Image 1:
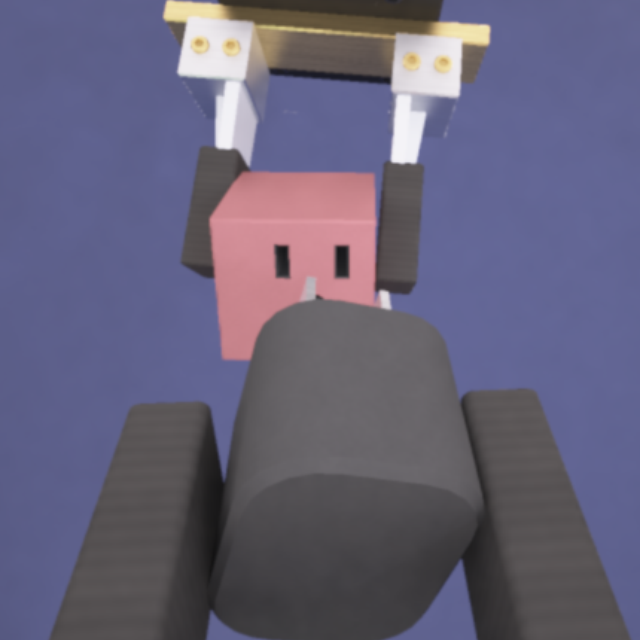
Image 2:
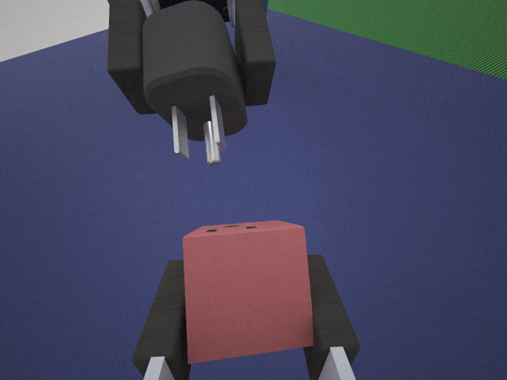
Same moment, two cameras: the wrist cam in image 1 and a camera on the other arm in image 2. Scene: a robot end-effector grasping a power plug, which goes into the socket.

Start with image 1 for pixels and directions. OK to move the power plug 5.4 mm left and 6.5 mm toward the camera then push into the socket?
No. That move goes the wrong way. Tilt the power plug's tail end 5.0 degrees left and 9.8 degrees toward the camera, pivoting on its tip. Twist it 15.5 degrees counterclockwise, as seen from its tail end. Shift the power plug 5.4 mm left and 6.5 mm away from the camera. Then guide it straight in.
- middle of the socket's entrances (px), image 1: (312, 283)
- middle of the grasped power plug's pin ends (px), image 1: (335, 319)
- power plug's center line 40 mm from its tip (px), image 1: (340, 546)
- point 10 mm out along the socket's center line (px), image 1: (308, 307)
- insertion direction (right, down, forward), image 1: [0.00, -0.36, 0.93]
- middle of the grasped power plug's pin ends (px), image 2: (207, 158)
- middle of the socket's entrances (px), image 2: (231, 227)
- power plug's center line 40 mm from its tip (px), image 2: (197, 60)
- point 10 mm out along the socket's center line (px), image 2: (229, 199)
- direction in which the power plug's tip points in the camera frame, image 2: [0.15, 0.95, -0.26]
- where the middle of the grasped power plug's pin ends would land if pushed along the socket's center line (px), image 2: (211, 230)
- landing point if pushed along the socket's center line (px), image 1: (341, 260)
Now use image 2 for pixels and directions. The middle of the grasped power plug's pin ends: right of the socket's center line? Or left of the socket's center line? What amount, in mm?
left, 6.6 mm
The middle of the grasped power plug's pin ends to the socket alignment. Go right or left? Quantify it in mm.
right, 6.6 mm
